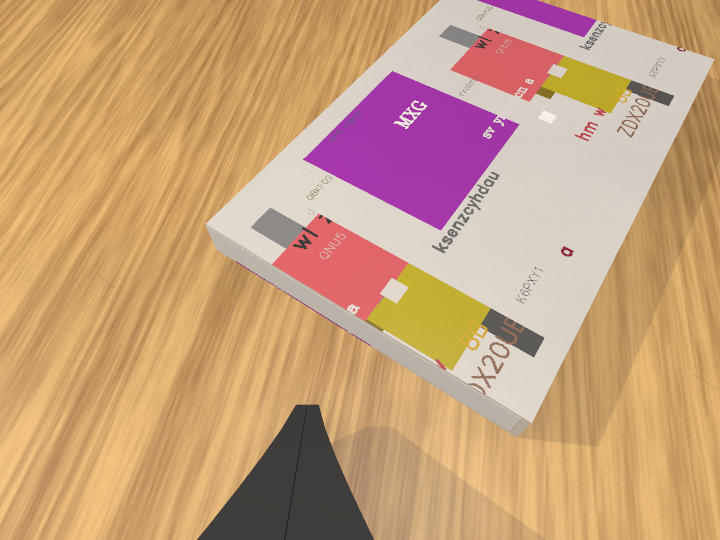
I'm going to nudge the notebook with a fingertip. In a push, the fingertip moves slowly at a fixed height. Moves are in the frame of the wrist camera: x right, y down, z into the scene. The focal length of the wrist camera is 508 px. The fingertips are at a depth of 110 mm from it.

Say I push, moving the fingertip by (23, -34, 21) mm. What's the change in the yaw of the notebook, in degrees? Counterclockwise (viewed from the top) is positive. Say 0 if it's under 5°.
0
